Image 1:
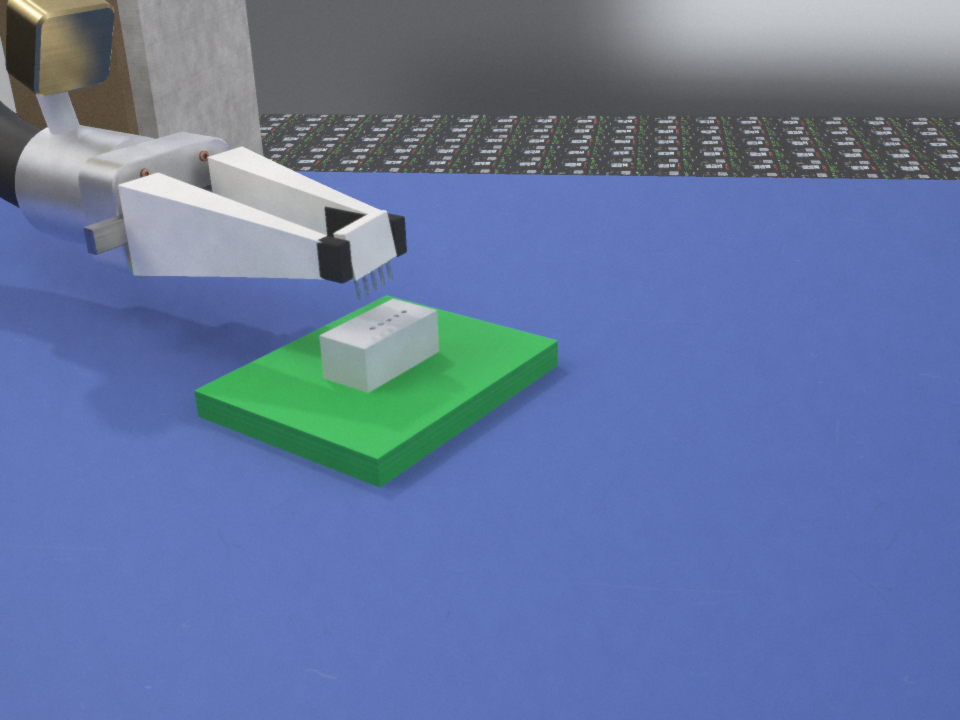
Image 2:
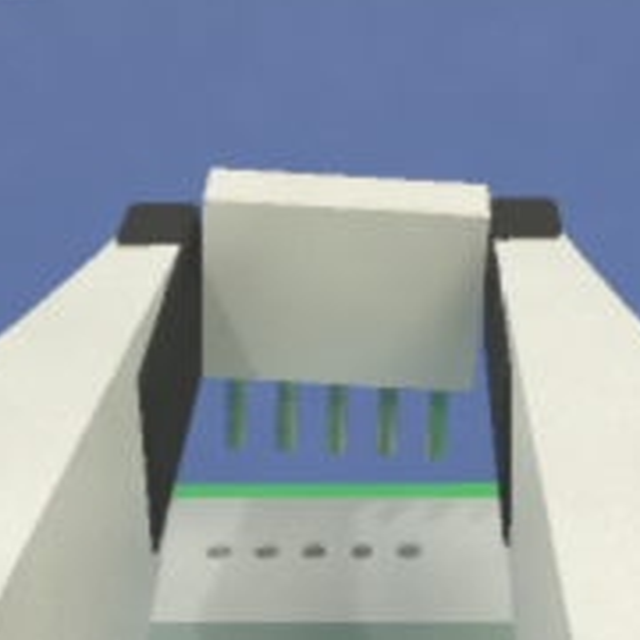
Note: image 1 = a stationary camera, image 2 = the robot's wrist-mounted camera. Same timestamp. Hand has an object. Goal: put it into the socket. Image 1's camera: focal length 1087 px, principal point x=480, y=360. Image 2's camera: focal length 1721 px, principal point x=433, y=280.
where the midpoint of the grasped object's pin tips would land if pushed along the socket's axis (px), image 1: x=378, y=320
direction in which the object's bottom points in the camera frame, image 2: [-0.07, 0.87, 0.49]
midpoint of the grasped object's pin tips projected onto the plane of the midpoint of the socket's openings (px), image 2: x=338, y=565
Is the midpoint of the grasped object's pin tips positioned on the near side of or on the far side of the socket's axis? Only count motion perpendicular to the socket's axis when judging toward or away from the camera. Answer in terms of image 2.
near side
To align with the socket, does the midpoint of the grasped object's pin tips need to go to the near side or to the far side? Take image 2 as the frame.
far side
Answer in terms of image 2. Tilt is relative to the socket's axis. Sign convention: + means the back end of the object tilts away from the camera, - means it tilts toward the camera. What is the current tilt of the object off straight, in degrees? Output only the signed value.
-7.1
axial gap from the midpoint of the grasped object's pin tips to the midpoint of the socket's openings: 14 mm
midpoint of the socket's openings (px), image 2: x=313, y=550
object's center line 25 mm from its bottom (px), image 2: x=346, y=233
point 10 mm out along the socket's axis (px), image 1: x=387, y=297
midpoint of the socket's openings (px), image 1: x=388, y=319
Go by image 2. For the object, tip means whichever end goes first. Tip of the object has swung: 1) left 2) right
1
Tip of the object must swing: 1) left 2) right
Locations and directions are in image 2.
2
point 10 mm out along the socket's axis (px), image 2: x=310, y=467
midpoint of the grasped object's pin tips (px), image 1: x=376, y=289
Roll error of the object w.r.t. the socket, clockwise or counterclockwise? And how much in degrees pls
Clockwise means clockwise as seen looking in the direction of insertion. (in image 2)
counterclockwise, 1.5°
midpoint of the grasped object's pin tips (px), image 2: x=334, y=449
